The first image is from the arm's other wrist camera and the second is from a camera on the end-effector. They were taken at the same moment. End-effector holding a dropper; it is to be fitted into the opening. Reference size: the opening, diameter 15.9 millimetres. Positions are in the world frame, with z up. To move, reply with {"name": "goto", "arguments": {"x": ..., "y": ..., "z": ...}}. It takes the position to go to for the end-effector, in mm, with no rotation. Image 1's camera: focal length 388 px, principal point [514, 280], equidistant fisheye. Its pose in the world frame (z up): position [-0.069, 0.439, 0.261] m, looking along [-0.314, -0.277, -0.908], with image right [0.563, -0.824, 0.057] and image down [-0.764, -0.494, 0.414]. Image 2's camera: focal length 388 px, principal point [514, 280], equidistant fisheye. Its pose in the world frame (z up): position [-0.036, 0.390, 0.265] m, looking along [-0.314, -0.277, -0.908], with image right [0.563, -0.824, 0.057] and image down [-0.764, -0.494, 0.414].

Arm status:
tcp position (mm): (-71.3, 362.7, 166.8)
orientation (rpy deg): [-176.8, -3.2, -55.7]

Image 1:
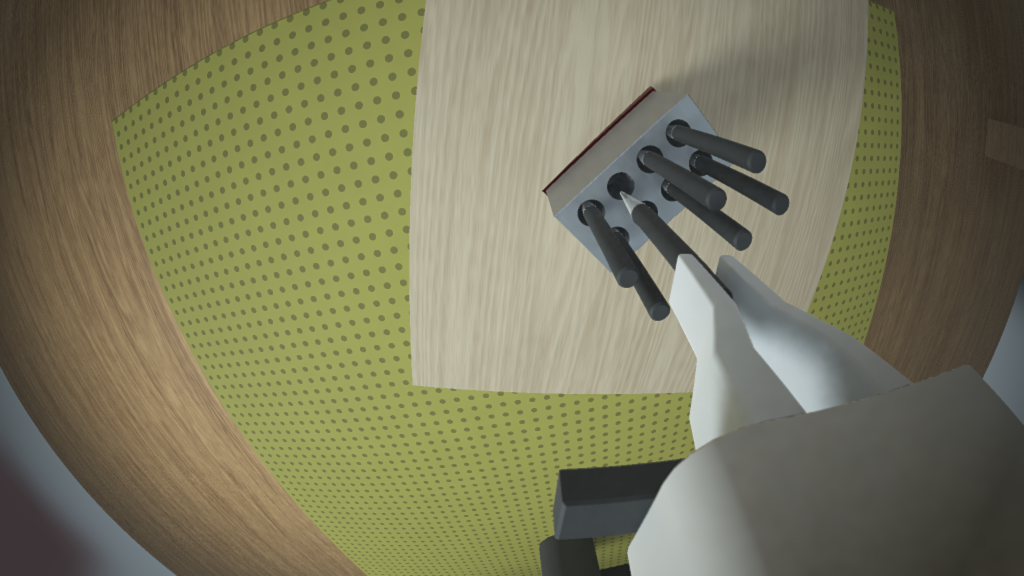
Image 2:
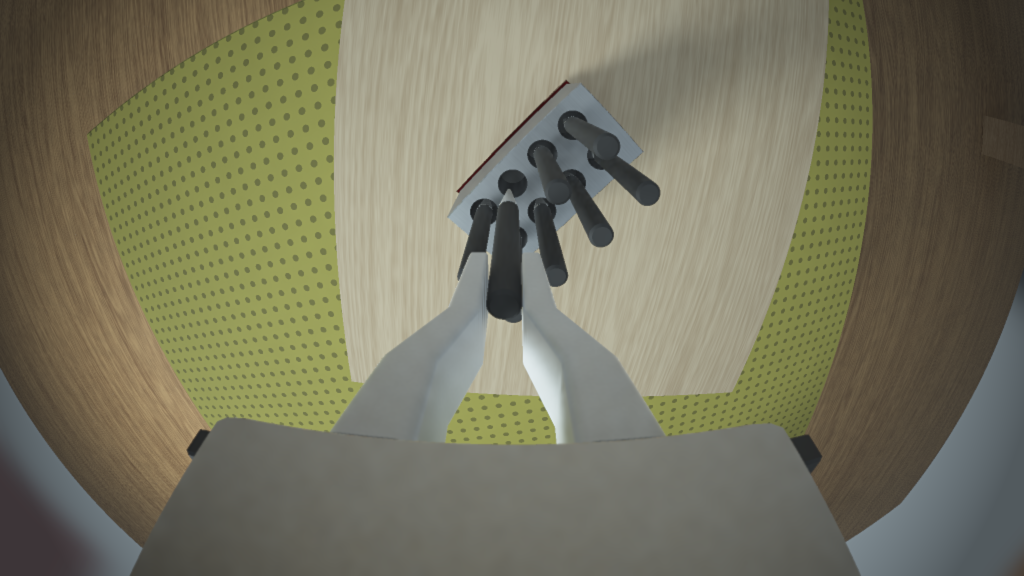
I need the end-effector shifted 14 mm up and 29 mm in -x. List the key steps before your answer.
Now at (-71.3, 362.7, 166.8)
Move by (-29.0, 0.0, 14.0)
x: -71.3 - 29.0 = -100.3
y: 362.7 + 0.0 = 362.7
z: 166.8 + 14.0 = 180.8
Answer: {"name": "goto", "arguments": {"x": -100.3, "y": 362.7, "z": 180.8}}
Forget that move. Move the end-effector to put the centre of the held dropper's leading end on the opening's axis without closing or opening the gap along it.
{"name": "goto", "arguments": {"x": -69.0, "y": 362.2, "z": 167.0}}
